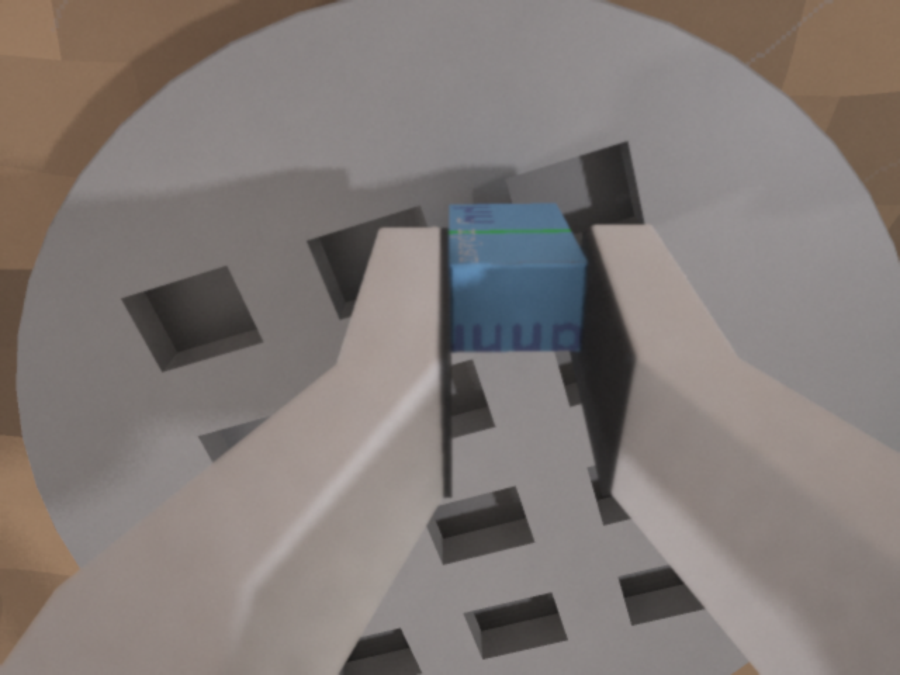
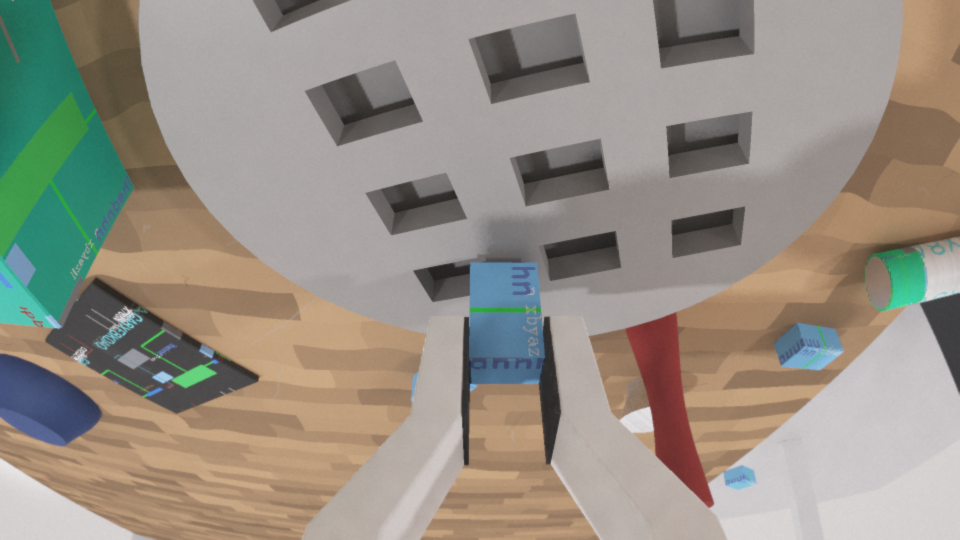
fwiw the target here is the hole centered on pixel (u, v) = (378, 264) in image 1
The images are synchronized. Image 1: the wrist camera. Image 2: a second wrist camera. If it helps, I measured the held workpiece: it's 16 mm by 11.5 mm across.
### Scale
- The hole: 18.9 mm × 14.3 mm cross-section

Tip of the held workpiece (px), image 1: (501, 240)
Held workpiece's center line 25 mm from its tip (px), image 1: (515, 303)
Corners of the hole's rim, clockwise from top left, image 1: (306, 240), (420, 205), (448, 288), (339, 320)
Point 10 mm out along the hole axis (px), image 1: (372, 287)
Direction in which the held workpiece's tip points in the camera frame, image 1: [-0.01, -0.43, 0.90]
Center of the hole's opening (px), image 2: (581, 257)
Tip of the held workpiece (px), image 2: (502, 276)
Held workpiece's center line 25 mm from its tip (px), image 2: (505, 364)
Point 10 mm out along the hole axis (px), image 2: (586, 289)
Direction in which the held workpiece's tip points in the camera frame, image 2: [0.00, -0.77, 0.63]
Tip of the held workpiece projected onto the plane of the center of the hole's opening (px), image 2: (502, 268)
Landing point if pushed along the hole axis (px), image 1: (500, 235)

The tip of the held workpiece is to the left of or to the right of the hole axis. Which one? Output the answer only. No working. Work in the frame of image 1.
Right

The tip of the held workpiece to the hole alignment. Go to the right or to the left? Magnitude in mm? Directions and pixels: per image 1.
Left, 19 mm

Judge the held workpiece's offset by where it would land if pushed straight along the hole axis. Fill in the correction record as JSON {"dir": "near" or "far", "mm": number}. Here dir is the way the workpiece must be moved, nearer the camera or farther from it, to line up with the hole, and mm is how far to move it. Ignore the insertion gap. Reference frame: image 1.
{"dir": "far", "mm": 6}

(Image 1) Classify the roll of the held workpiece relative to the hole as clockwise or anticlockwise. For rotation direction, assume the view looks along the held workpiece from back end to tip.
Clockwise
